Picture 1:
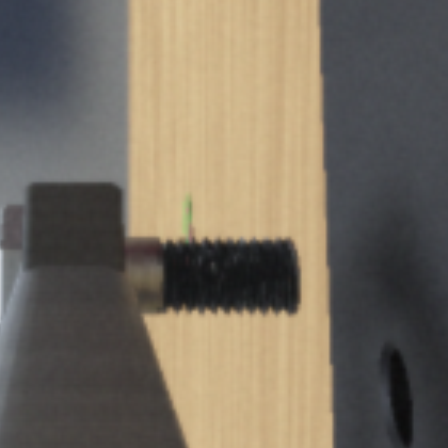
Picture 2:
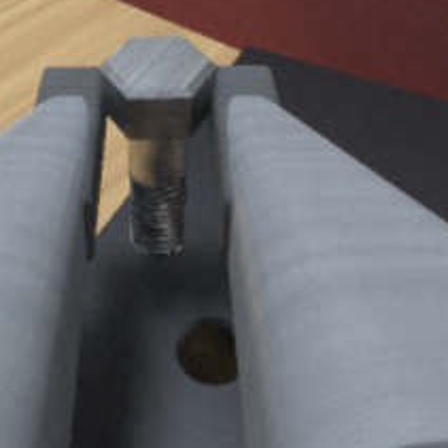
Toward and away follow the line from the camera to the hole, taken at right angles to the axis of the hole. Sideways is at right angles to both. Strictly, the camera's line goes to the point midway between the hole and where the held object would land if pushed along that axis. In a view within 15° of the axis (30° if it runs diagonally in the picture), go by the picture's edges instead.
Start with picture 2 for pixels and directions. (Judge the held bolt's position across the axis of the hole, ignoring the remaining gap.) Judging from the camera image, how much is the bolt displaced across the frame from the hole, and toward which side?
7.9 mm toward the left
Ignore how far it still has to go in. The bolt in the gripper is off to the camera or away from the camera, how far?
Away from the camera, 12.9 mm.
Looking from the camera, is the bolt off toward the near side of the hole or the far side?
Far side
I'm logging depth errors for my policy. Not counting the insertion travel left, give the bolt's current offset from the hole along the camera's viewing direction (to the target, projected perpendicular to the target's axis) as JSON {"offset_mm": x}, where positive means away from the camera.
{"offset_mm": 12.9}
